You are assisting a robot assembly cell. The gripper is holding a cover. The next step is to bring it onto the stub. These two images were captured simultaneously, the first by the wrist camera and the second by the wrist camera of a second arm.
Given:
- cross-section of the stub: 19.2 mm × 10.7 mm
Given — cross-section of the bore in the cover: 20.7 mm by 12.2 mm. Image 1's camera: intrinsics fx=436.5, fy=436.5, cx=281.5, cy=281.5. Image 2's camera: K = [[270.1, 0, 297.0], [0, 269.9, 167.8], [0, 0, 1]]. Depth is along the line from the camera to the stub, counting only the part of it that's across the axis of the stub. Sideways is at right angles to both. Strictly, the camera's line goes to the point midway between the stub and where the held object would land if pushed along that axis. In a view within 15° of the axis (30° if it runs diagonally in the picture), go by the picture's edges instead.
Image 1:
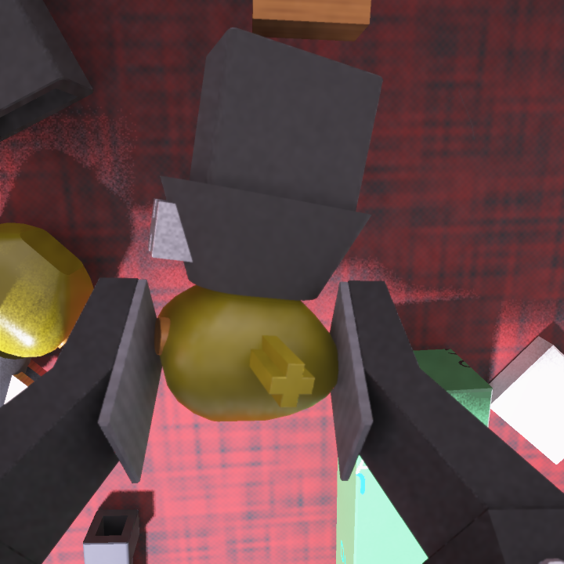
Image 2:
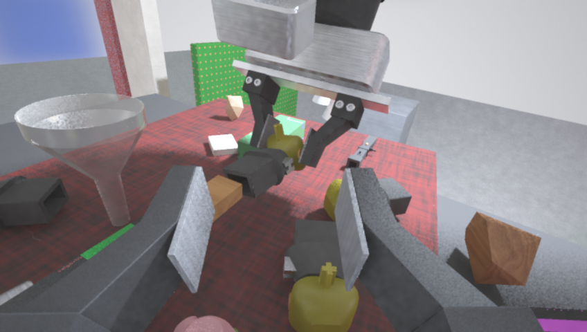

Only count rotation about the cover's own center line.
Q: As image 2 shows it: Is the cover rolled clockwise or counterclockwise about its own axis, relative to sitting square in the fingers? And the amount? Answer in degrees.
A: counterclockwise, 18°
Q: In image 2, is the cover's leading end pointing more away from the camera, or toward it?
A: toward
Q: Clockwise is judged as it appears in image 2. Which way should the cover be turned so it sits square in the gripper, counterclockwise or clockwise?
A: clockwise
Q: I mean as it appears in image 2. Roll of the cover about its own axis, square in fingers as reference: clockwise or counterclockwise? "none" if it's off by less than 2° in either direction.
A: counterclockwise
